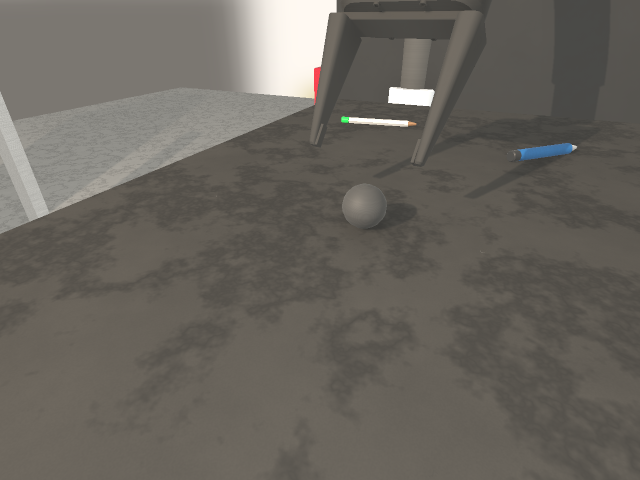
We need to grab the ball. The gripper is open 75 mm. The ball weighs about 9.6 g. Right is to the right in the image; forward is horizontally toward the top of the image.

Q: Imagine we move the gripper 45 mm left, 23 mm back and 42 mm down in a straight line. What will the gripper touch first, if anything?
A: The ball
